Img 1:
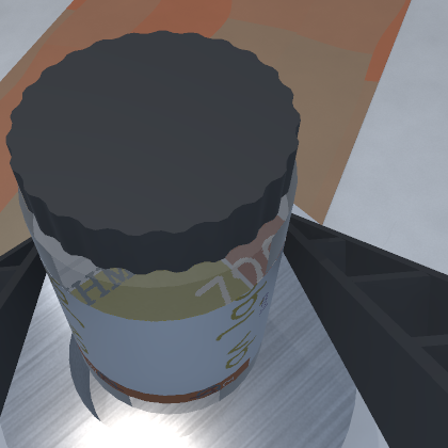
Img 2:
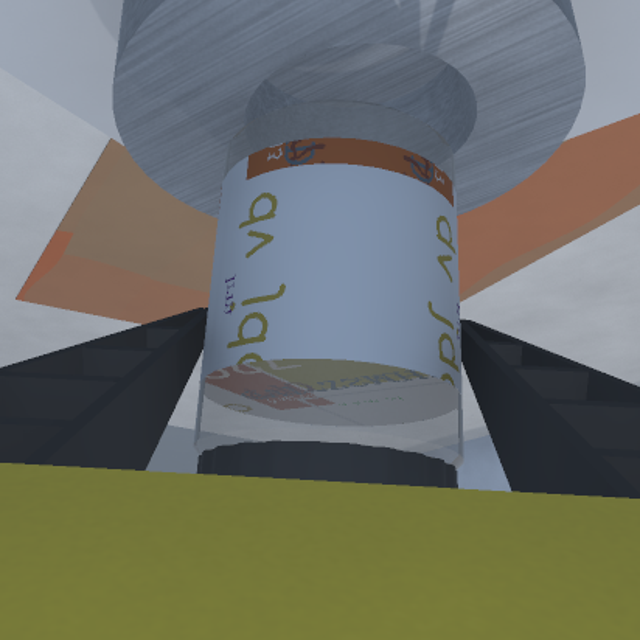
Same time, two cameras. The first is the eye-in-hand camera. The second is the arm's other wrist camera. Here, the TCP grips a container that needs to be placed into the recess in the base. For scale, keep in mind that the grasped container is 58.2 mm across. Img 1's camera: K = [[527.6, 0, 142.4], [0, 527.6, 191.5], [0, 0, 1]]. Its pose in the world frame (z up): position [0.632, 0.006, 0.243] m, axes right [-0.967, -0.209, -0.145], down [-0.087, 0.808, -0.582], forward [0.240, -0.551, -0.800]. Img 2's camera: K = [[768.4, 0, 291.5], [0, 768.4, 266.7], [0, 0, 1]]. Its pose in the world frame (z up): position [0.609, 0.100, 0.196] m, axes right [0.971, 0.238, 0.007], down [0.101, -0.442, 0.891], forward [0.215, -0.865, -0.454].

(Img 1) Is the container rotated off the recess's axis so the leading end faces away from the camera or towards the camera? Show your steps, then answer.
If it were straight, the container would be seen about 23° from end-on
It's seen about 26° from end-on
Its tail end leans 26 - 23 = 3° away from the camera, so its leading end points towards the camera
=> towards

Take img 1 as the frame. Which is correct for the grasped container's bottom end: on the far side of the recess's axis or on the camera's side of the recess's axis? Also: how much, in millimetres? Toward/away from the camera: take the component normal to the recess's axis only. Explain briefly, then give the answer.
Img 1: leading end at (169, 321), recess at (156, 343)
Img 2: leading end at (339, 163), recess at (359, 125)
Let g be the gap along the axis, d the offset away from img 1's camera, and s the offset to the right in img 1
s ≈ 6.0 mm
In img 1 it looks 5.0 mm out along the axis: 0.36 g + 0.93 d - 0.04 s = 5.0
In img 2 it looks 9.1 mm out along the axis: 0.8 g + 0.6 d + 0.08 s = 9.1
Solving: g = 9.2 mm, d = 2.1 mm
=> far side, 2.1 mm

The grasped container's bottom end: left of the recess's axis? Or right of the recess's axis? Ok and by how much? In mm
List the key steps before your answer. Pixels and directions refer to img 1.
Leading end at (169, 321), recess at (156, 343)
Gap along the axis ≈ 9.4 mm
Pushed straight in, it lands at (172, 332)
Its miss has a component of 18.1 px right
Scale that way ≈ 3.02 px/mm
Offset = 18.1 / 3.02 = 6.0 mm
=> right, 6.0 mm
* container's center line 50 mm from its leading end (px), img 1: (161, 231)
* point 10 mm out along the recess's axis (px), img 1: (153, 332)
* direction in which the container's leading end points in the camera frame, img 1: [0.08, 0.63, 0.77]
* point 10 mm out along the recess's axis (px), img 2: (361, 157)
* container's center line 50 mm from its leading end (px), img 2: (331, 350)
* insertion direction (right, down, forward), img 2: [-0.01, -0.89, 0.45]
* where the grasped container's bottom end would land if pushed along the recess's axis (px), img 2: (337, 133)
